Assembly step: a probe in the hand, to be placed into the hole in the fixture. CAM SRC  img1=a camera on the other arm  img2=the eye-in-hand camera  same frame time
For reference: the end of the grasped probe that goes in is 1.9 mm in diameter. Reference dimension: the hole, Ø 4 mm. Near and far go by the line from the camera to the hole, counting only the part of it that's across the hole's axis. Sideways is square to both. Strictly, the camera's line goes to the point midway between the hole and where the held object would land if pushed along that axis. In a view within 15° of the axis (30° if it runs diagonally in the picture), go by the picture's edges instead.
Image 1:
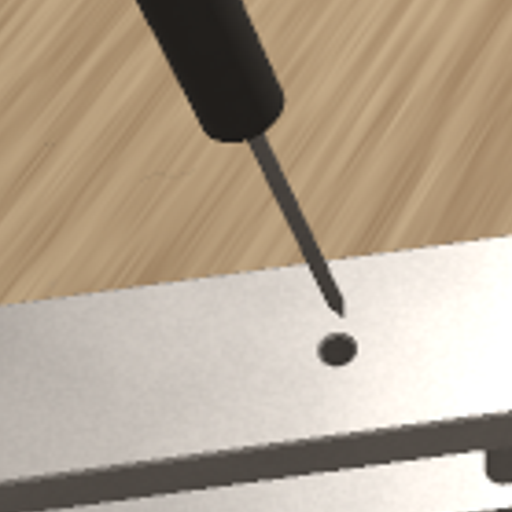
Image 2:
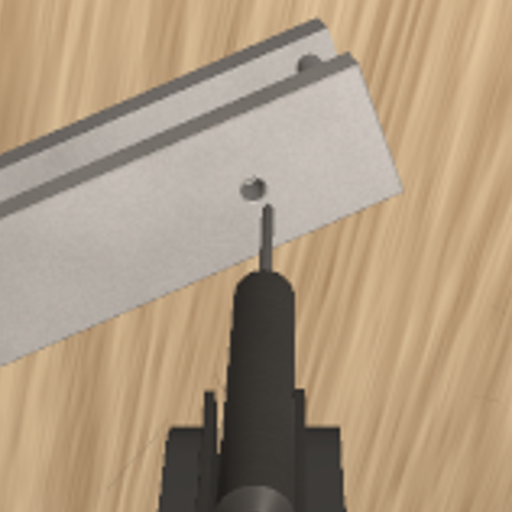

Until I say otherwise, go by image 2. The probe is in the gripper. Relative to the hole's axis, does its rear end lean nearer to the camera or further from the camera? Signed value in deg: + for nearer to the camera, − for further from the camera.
5

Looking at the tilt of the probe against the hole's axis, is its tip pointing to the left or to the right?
Right

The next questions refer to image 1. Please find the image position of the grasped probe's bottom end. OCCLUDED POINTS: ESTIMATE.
(342, 316)

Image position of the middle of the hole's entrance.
(337, 349)

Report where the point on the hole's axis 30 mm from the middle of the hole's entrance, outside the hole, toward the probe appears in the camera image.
(312, 194)

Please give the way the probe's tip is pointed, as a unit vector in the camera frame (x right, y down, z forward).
[0.27, 0.61, 0.74]

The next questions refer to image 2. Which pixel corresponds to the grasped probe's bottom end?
(268, 203)

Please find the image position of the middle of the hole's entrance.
(253, 190)

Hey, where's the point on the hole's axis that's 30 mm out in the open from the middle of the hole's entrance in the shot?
(289, 262)

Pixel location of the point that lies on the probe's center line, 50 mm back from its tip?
(262, 345)

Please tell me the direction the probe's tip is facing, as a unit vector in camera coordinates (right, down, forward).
[0.00, -0.46, 0.89]

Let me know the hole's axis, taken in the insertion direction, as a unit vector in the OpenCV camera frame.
[-0.20, -0.46, 0.87]

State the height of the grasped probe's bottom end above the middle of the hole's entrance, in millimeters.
7.0 mm

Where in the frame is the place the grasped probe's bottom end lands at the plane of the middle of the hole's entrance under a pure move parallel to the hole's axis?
(260, 188)

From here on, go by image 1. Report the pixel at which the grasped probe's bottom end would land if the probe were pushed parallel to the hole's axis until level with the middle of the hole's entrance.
(347, 349)
